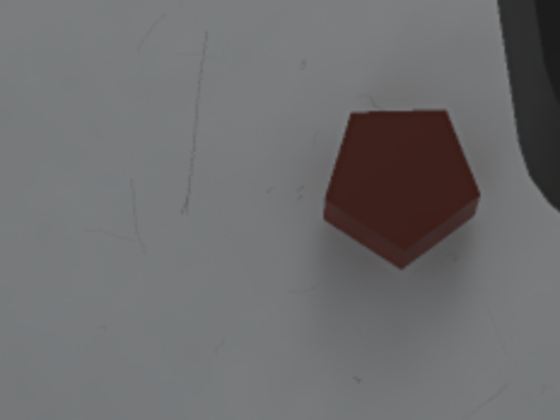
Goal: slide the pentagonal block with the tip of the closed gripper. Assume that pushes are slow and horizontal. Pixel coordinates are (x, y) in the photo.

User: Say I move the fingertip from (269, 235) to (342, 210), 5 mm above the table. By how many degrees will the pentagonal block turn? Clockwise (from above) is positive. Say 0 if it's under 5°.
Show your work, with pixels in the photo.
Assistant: In the photo, it goes mostly right.
The center of mass is at (399, 183). Projected to the push's height, it's at (398, 189).
The push's line passes through the center of mass.
Pushing right, through the center of mass, slides it with almost no turn.
Answer: 0
